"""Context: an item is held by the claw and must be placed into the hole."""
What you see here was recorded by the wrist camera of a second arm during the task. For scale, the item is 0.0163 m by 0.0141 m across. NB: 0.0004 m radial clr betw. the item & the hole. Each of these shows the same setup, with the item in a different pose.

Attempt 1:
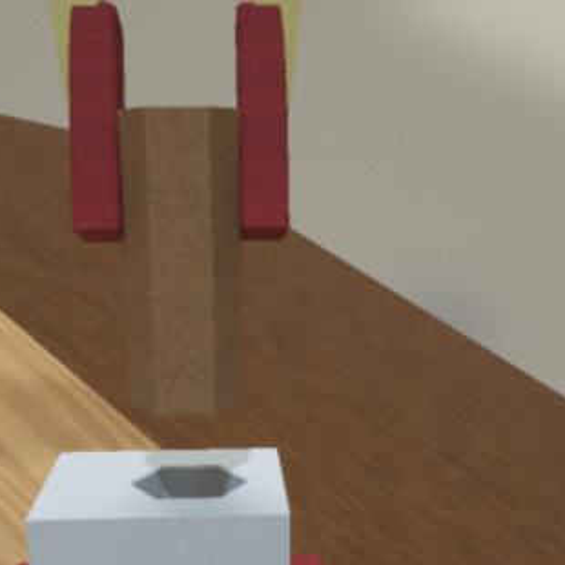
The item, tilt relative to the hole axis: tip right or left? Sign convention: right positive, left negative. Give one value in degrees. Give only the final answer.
0.0
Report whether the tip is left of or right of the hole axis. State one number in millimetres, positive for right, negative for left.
0.0
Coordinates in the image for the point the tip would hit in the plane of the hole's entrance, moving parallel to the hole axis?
[189, 481]
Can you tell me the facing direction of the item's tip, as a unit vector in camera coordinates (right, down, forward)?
[0.01, 0.96, 0.27]

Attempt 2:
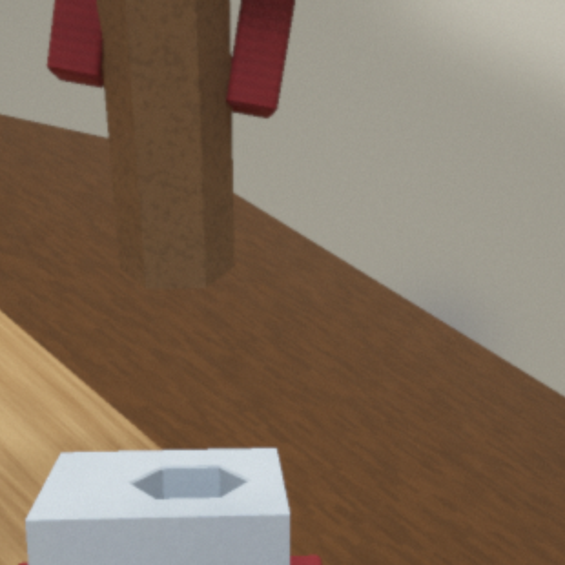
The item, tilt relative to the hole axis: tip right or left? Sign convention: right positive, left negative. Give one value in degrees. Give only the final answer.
1.0
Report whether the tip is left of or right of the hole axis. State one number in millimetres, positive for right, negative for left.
-0.8
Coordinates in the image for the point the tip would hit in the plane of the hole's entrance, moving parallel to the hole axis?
[183, 472]
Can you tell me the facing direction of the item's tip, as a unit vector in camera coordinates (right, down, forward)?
[0.00, 0.83, 0.56]

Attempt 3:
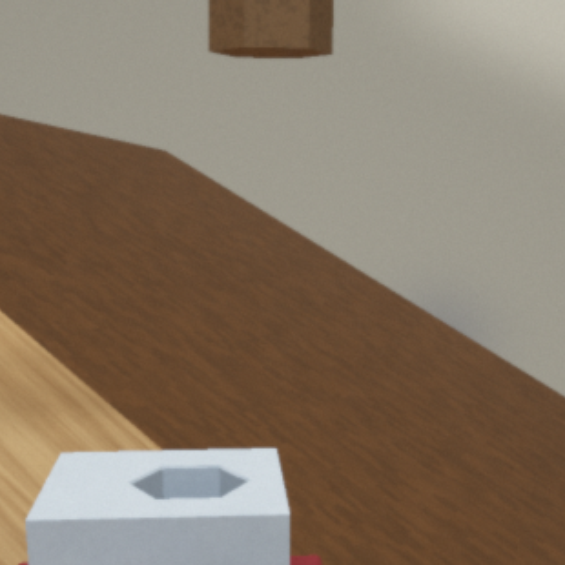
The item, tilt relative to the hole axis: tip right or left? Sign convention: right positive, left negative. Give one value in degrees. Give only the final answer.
-1.2
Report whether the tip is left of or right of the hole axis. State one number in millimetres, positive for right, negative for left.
12.3
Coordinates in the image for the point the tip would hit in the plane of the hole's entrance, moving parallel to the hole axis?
[273, 478]
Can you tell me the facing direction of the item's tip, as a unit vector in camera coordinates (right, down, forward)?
[-0.01, 0.96, 0.27]

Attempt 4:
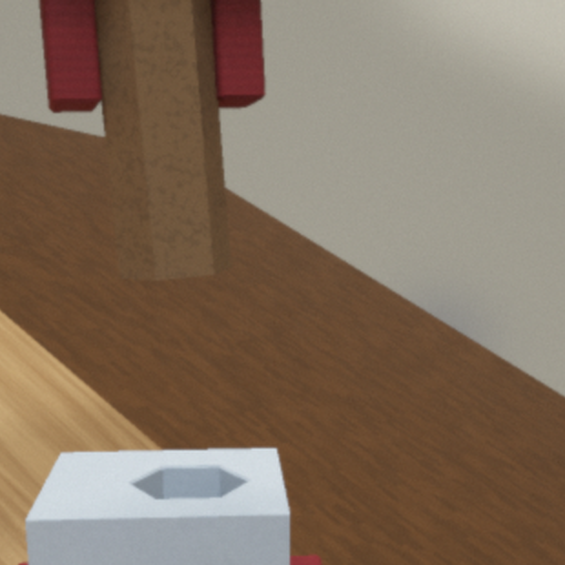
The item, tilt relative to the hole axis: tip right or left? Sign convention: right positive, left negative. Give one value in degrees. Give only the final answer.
3.5
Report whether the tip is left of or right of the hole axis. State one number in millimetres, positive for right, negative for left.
-1.0
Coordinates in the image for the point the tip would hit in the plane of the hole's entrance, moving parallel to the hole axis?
[182, 468]
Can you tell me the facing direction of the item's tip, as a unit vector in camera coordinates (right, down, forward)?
[0.07, 0.96, 0.27]

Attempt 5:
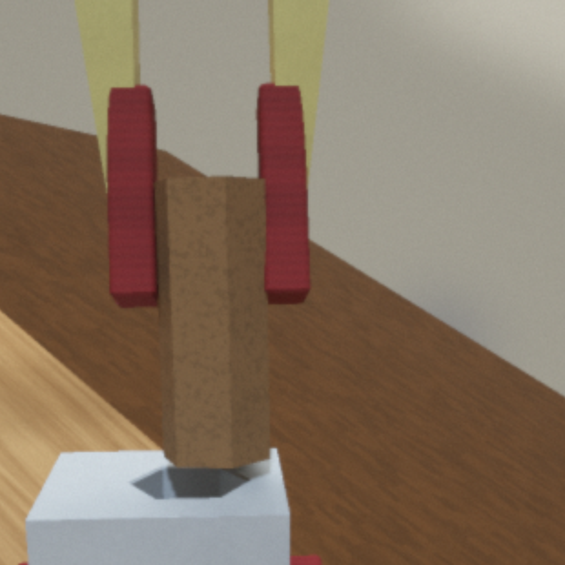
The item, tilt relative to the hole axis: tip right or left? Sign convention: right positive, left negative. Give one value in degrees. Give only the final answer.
0.3
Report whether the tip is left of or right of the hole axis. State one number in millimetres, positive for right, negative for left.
4.0
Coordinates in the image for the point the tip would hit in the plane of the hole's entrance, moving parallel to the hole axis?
[216, 474]
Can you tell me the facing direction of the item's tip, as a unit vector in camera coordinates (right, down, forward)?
[0.02, 0.98, 0.17]

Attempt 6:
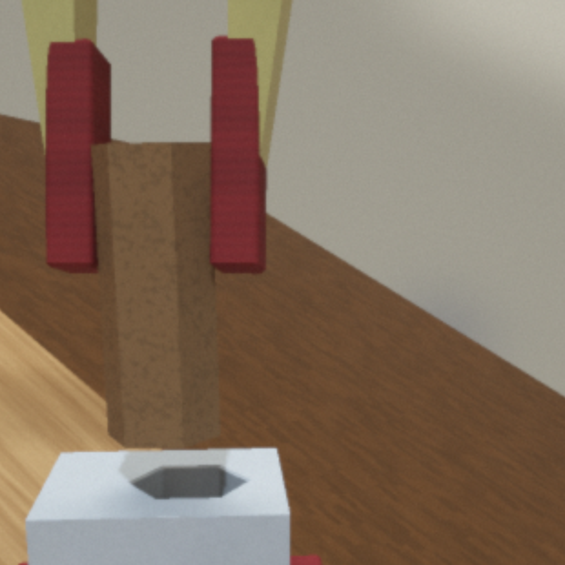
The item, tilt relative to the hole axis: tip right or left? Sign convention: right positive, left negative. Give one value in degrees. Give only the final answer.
0.7
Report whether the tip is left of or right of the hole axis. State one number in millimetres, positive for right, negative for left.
-3.4
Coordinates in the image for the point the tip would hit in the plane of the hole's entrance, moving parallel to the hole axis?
[165, 484]
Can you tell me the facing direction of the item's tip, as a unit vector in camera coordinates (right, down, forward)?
[0.02, 0.97, 0.26]

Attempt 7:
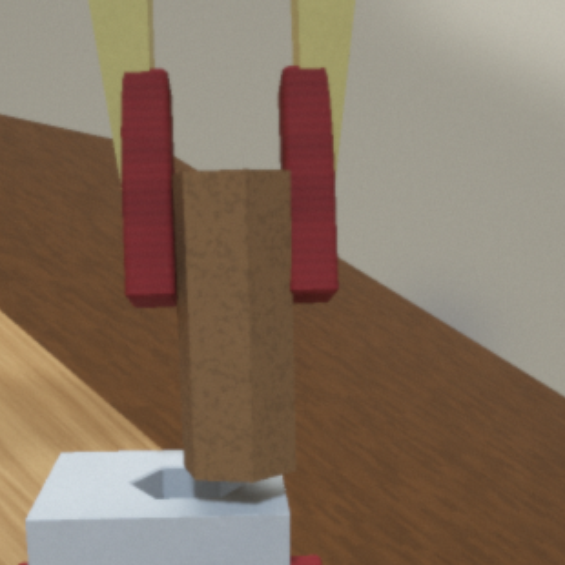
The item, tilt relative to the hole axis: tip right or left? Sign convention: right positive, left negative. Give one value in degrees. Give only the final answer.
0.8
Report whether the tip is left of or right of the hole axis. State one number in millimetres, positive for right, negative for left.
7.1
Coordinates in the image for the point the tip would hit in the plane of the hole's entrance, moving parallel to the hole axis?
[239, 494]
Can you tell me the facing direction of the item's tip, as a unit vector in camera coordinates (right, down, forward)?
[0.03, 0.98, 0.21]

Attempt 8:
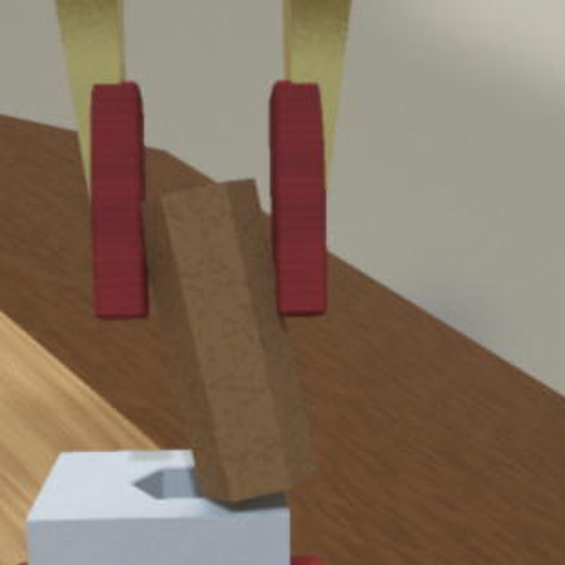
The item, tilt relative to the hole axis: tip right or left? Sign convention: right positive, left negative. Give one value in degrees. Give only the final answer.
11.6
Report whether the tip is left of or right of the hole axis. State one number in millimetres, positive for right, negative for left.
9.9
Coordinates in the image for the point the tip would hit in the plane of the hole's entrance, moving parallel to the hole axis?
[259, 498]
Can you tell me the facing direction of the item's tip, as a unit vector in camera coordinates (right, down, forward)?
[0.21, 0.96, 0.19]
